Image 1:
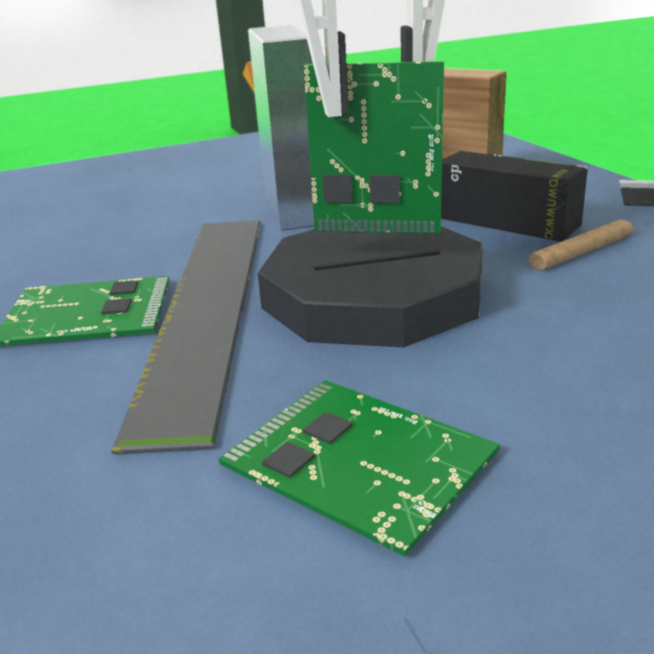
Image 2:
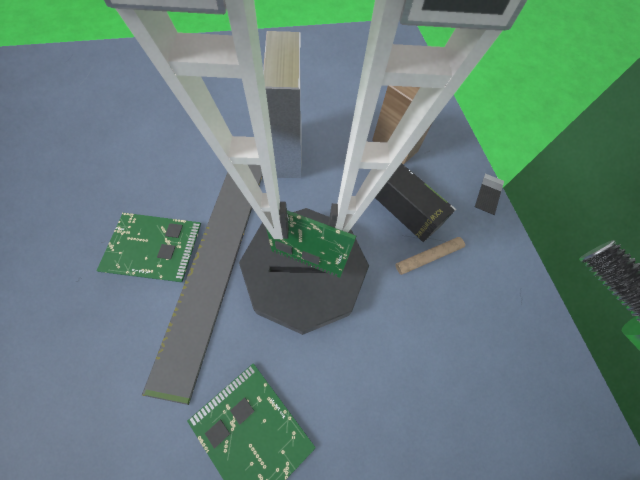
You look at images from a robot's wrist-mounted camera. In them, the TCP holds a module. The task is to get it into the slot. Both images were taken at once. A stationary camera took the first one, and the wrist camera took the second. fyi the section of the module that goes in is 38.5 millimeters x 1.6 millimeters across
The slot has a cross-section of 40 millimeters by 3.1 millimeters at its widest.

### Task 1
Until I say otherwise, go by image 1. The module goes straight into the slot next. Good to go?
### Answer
Not yet. Roll the module 21 degrees counterclockwise, as seen from its rear end. Then slide it straight in.

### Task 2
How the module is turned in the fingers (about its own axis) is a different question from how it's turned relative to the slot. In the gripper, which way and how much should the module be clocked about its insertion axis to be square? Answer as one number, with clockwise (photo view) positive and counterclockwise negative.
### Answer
-21°

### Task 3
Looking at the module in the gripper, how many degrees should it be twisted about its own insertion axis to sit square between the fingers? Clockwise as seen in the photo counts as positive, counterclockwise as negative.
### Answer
-21°
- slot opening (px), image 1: [377, 260]
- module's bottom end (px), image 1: [376, 231]
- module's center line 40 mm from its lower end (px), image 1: [373, 97]
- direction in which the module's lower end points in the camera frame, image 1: [0.05, 0.88, 0.48]
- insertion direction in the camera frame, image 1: [0.06, 0.88, 0.47]
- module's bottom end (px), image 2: [306, 263]
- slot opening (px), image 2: [305, 269]
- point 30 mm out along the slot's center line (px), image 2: [306, 248]
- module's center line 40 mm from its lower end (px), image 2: [307, 230]
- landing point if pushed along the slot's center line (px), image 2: [306, 269]
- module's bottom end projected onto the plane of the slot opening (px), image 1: [377, 259]

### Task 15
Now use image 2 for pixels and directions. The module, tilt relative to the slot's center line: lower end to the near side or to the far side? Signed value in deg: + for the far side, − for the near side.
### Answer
1
